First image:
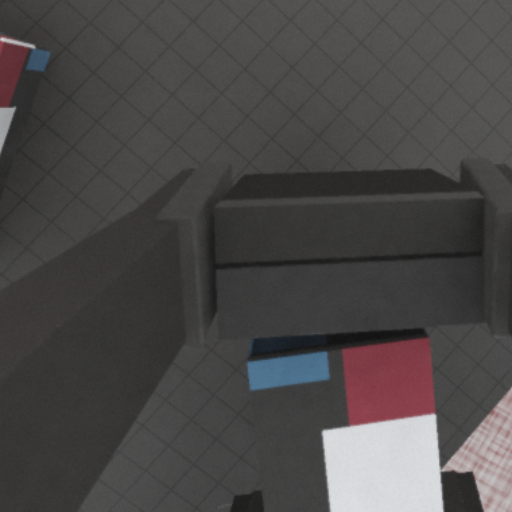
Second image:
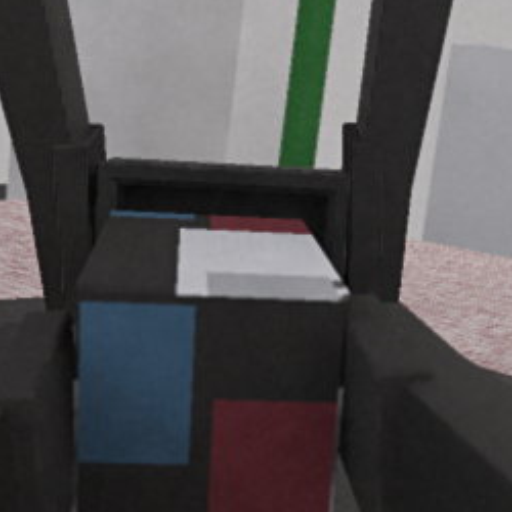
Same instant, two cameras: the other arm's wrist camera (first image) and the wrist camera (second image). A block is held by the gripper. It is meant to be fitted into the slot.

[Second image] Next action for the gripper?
Tilt the block's tail end 4° left and 3° up in the image, pivoting on its tip. Move the block 2.7 mm right. Then guide it straight in.
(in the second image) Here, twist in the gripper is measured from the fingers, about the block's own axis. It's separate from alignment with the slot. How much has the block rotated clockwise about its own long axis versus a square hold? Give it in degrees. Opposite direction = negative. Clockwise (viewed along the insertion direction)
+5
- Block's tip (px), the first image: x=334, y=313
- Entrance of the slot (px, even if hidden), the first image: x=347, y=295
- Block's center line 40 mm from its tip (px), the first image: x=351, y=488
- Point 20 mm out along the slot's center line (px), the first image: x=349, y=388
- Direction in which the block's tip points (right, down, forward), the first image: [-0.08, -0.99, -0.13]
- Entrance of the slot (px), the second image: x=219, y=294
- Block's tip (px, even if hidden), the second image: x=203, y=306
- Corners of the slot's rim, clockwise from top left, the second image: x=116, y=184, x=329, y=195, x=317, y=399, x=111, y=390
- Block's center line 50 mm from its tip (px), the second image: x=207, y=394
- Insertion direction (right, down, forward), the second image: [-0.04, -0.18, 0.98]
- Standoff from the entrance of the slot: 4.2 mm
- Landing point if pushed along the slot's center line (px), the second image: x=204, y=301
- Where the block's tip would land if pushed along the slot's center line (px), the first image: x=334, y=294
